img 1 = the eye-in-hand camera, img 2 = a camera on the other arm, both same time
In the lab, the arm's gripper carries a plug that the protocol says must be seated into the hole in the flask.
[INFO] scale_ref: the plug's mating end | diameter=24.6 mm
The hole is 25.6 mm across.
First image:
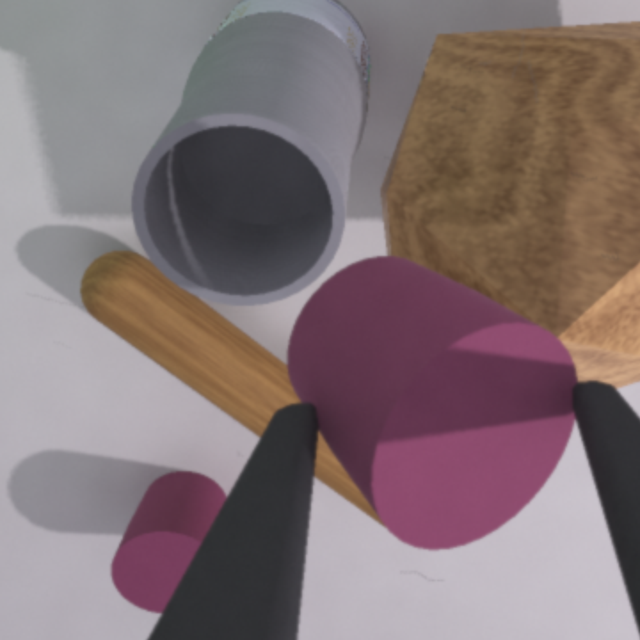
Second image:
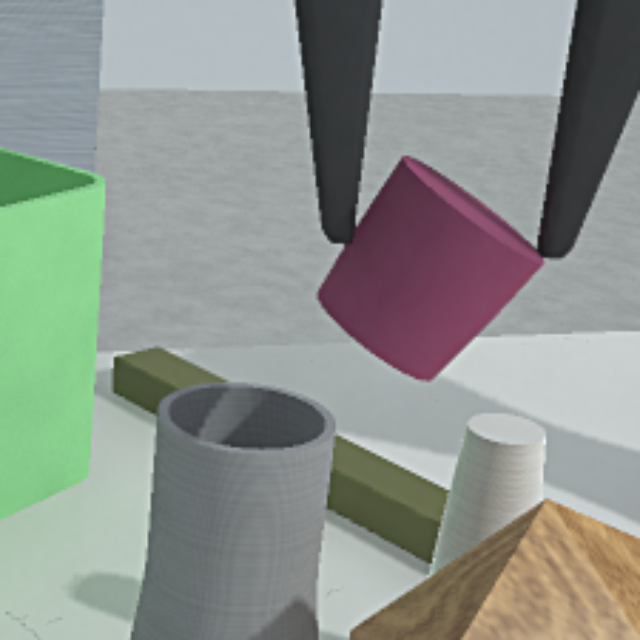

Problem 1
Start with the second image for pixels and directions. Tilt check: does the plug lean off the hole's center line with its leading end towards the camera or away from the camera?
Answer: Towards
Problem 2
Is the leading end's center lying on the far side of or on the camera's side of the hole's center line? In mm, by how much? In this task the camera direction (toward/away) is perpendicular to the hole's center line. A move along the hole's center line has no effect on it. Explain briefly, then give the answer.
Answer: The second image: leading end at (375, 335), hole at (247, 416)
The first image: leading end at (368, 338), hole at (239, 213)
Let g be the gap along the axis, d the offset away from the second image's camera, and s the offset to the right in the second image
s ≈ 18.4 mm
In the second image it looks 14.2 mm out along the axis: 0.92 g + 0.39 d - 0.02 s = 14.2
In the first image it looks 9.5 mm out along the axis: 0.43 g - 0.86 d - 0.27 s = 9.5
Solving: g = 18.9 mm, d = -7.3 mm
Answer: Camera's side, 7.3 mm
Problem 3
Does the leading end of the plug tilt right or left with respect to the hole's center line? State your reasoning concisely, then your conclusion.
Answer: Leading end at (375, 335)
20 mm back along its center line: (456, 230)
If it were straight, that would be at (391, 208)
The difference has a component of 68.1 px right
At about 6.84 px/mm, that's 68.1 / 6.84 = 10.0 mm
Its tail end leans asin(10.0 / 20) = 30° that way, so its leading end points left
Answer: Left
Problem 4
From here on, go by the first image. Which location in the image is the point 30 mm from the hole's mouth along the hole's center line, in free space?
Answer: (198, 328)
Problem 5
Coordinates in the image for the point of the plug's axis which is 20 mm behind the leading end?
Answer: (460, 419)
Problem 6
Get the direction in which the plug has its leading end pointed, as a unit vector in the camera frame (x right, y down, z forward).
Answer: [-0.55, -0.31, 0.78]
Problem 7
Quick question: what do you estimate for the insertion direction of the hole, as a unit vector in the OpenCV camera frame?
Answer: [-0.06, -0.39, 0.92]
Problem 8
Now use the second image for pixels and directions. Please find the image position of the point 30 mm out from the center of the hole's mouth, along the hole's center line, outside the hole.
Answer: (264, 238)
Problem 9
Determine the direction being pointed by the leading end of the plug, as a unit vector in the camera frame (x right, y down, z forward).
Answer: [-0.57, 0.76, 0.31]
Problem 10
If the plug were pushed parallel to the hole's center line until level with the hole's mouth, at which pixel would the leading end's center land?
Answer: (360, 447)
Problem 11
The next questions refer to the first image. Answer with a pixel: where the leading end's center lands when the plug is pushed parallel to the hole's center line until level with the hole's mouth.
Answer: (371, 267)
